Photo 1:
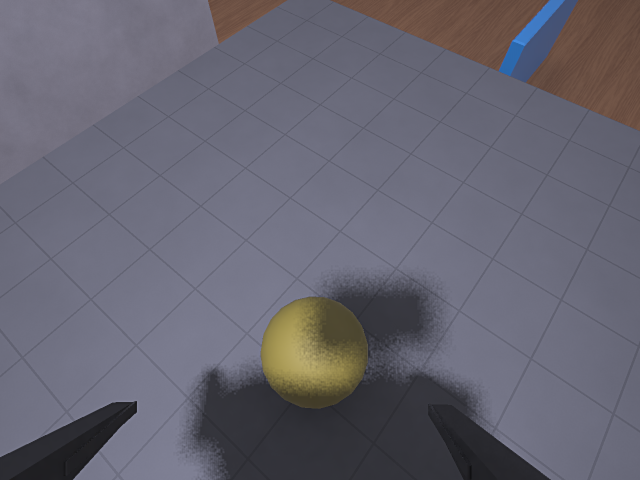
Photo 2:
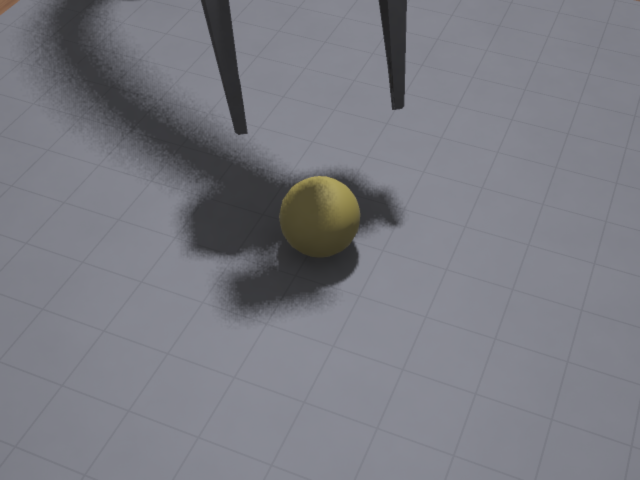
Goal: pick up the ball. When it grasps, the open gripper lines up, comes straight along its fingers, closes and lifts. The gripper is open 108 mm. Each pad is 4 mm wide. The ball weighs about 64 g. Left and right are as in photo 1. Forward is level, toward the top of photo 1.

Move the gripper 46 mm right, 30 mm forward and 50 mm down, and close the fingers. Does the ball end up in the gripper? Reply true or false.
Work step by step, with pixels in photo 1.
Open fingertips: (279, 357) and (485, 358)
Their height above the table: 38 mm
Way in: a finger hits the ball at (275, 368).
Answer: false

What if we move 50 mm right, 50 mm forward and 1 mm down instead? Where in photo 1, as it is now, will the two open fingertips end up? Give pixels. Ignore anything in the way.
(279, 283) and (524, 284)

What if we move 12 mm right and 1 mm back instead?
(168, 409) and (460, 411)

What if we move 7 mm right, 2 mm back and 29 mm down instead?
(180, 418) and (427, 420)
